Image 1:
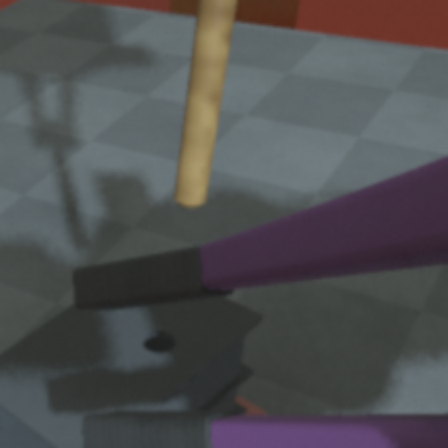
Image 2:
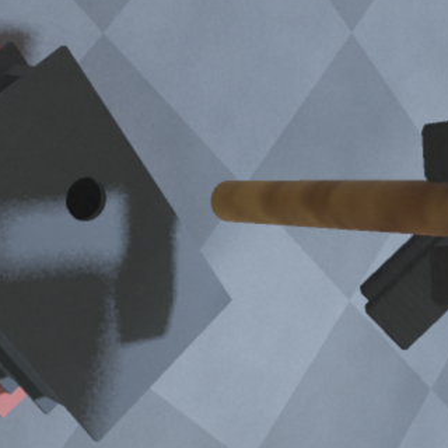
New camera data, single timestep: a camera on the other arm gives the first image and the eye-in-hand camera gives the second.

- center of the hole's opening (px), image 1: (159, 341)
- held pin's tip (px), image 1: (189, 203)
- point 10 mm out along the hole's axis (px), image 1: (160, 309)
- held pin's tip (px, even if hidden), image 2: (226, 201)
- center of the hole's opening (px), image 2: (86, 199)
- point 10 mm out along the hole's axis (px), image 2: (117, 207)
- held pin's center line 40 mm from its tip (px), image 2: (383, 206)
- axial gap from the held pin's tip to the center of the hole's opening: 3.74 cm
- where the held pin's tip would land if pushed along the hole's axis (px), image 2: (94, 171)
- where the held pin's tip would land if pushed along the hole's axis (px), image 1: (180, 343)
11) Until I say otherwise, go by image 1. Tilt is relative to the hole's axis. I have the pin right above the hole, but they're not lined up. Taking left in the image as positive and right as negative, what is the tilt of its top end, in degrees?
-5°
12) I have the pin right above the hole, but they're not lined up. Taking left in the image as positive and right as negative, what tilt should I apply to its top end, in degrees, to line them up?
5°
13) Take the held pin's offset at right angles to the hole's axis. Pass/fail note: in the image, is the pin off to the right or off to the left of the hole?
Off to the right
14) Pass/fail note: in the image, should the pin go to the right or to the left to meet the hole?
To the left
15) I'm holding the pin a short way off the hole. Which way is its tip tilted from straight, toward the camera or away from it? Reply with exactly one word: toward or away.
toward
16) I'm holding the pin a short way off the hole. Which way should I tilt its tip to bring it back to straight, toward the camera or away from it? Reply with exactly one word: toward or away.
away
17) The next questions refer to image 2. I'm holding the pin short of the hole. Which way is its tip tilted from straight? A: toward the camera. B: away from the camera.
B
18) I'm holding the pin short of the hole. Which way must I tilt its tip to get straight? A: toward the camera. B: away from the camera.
A
